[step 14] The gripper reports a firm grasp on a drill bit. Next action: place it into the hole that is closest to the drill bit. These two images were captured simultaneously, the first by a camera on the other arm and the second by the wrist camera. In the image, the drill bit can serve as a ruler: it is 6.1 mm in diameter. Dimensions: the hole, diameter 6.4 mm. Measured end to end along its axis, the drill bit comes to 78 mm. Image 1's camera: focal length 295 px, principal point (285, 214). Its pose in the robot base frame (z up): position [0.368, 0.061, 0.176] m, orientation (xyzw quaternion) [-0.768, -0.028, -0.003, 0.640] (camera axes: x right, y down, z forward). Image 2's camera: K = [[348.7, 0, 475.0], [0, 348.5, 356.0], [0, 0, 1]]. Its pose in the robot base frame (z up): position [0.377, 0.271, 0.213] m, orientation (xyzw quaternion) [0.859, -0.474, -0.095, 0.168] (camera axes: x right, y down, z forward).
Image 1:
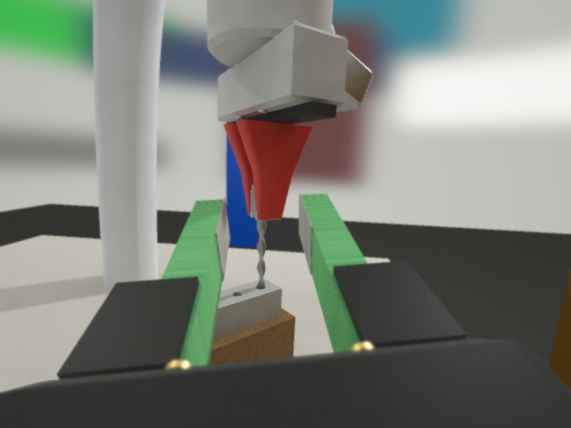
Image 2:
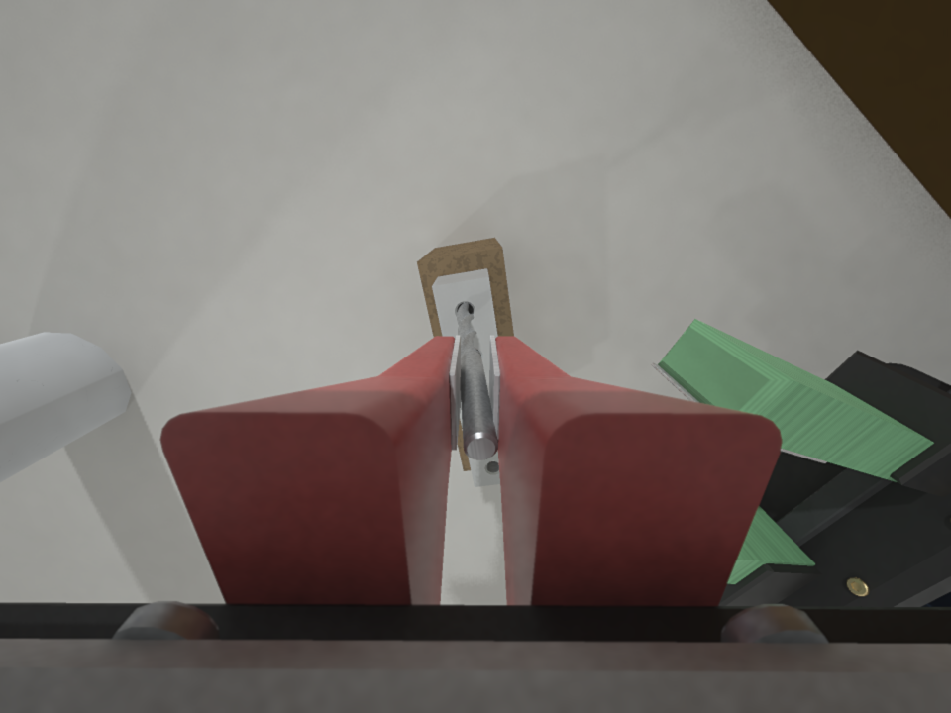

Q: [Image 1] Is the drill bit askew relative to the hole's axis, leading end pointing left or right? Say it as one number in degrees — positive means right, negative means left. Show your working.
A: Leading end at (261, 286)
30 mm back along its center line: (261, 246)
If it were straight, that would be at (262, 245)
The difference has a component of 0.7 px left
At about 1.46 px/mm, that's 0.7 / 1.46 = 0.5 mm
Its back end leans asin(0.5 / 30) = 1° that way, so its leading end points right
Answer: 1
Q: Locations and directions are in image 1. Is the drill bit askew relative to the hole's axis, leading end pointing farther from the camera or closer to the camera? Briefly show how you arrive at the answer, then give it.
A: If it were straight, the drill bit would be seen about 66° from end-on
It's seen about 61° from end-on
Its back end leans 66 - 61 = 5° closer to the camera, so its leading end points farther from the camera
Answer: farther
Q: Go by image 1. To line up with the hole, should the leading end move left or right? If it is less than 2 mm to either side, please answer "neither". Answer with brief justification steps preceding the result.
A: Leading end at (261, 286), hole at (260, 287)
Gap along the axis ≈ 0.3 mm
Pushed straight in, it lands at (261, 286)
Its miss has a component of 0.9 px right
Scale that way ≈ 1.42 px/mm
Offset = 0.9 / 1.42 = 0.6 mm
Answer: neither
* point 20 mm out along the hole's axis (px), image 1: (260, 260)
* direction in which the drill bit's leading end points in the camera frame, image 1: [-0.03, 0.96, 0.27]
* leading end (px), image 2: (464, 309)
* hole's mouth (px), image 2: (465, 311)
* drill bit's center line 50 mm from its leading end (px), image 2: (471, 372)
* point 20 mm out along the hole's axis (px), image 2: (463, 327)
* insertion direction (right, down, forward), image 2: [0.00, -0.38, 0.93]
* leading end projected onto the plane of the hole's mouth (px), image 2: (464, 309)
